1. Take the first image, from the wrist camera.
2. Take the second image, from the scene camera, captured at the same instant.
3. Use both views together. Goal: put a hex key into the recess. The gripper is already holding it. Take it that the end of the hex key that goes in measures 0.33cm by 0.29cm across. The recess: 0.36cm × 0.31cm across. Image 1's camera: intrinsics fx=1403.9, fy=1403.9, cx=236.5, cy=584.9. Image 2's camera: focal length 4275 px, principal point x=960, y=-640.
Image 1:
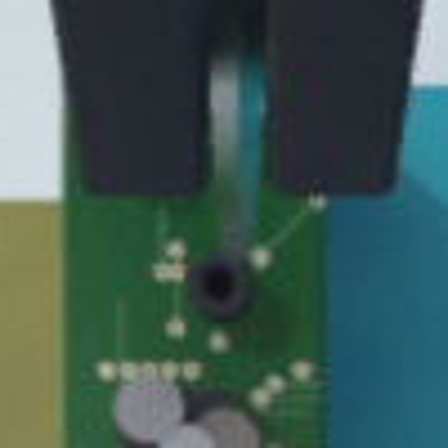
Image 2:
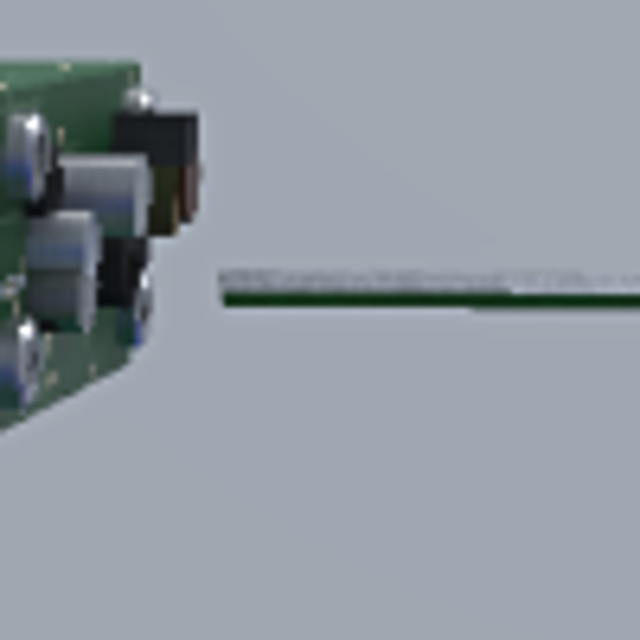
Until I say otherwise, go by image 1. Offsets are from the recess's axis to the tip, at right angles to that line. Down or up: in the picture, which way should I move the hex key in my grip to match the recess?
down
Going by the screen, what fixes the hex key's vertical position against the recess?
Bring it lower
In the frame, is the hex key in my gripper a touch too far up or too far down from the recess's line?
up
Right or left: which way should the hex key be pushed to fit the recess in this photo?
It should be pushed to the left.
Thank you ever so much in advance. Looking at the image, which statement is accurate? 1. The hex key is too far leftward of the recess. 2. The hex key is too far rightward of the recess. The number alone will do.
2
